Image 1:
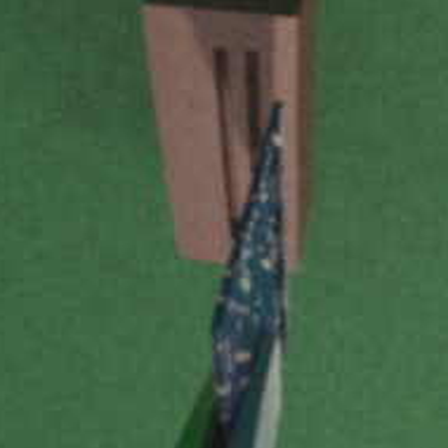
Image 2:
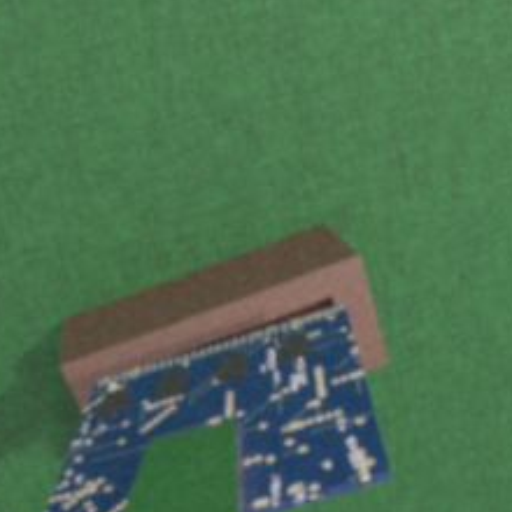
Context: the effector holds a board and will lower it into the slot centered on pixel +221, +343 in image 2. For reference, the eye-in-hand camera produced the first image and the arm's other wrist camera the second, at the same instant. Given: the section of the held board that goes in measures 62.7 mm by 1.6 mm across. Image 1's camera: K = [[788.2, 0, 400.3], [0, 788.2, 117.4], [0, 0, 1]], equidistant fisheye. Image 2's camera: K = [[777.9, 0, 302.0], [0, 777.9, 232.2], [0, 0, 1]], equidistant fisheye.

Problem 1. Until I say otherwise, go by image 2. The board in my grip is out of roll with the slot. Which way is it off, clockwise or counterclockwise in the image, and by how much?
Counterclockwise, by 2°.

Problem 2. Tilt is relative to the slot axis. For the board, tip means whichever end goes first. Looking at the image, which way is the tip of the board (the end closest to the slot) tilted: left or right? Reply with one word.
right

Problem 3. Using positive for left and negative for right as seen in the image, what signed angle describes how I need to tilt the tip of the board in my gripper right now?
12°

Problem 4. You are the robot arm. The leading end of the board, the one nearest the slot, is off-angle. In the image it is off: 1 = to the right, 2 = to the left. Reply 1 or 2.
1

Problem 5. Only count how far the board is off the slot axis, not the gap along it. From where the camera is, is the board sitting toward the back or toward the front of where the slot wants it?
front

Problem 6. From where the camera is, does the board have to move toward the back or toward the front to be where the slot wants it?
back

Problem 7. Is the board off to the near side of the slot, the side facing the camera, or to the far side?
near

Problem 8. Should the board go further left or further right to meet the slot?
right

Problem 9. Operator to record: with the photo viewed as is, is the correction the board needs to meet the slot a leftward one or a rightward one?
Rightward

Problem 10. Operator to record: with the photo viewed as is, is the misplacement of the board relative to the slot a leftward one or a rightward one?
Leftward
